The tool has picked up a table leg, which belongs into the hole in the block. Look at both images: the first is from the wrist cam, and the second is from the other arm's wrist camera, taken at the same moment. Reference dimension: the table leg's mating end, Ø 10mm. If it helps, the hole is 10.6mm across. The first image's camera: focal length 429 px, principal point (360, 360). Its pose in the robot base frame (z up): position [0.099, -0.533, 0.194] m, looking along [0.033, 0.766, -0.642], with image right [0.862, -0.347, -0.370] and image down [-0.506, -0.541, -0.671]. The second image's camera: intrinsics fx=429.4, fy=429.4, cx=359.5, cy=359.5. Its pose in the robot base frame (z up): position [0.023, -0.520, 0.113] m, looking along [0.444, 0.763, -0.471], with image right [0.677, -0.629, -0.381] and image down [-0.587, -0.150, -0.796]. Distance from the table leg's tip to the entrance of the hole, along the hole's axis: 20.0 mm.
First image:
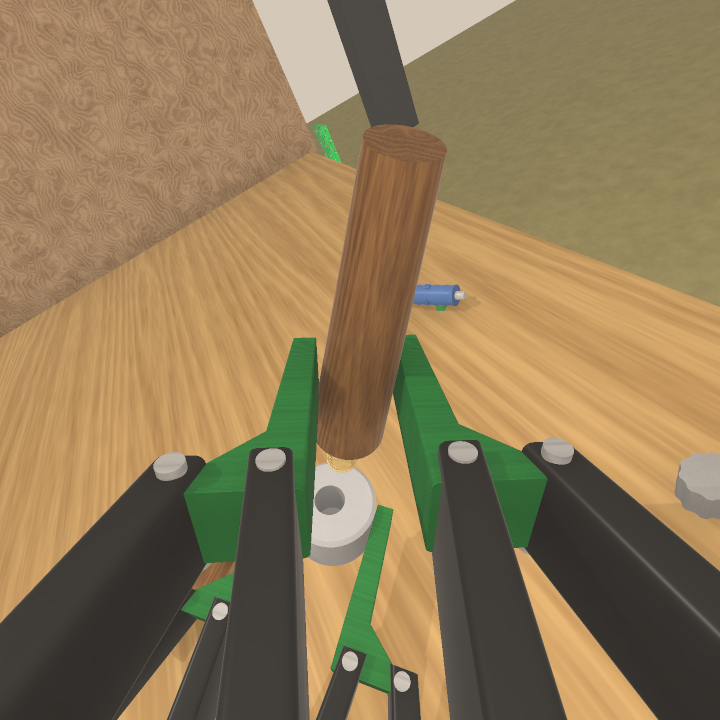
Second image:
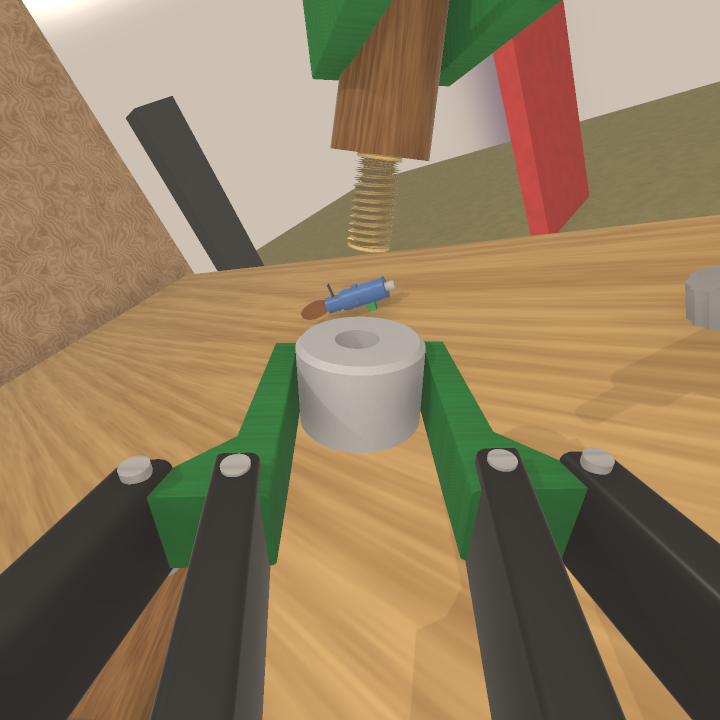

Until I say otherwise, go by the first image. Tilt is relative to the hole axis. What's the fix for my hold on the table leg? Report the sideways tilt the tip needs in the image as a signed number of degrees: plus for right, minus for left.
6.5°
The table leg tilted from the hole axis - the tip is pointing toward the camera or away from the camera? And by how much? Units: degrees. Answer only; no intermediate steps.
away, 1.4°
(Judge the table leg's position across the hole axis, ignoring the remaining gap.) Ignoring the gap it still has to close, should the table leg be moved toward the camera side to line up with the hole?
Yes
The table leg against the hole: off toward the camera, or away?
away
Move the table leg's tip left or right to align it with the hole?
left
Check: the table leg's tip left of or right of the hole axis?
right
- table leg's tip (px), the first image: (341, 458)
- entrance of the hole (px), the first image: (329, 499)
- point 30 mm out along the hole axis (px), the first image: (325, 457)
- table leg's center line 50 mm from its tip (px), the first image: (362, 357)
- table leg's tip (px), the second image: (368, 247)
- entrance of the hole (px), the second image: (357, 339)
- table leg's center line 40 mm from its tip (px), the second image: (395, 33)
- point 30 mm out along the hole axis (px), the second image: (357, 205)
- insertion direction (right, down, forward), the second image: [0.00, 0.89, 0.46]
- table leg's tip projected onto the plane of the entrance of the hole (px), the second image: (367, 328)
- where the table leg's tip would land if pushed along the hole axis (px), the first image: (342, 486)
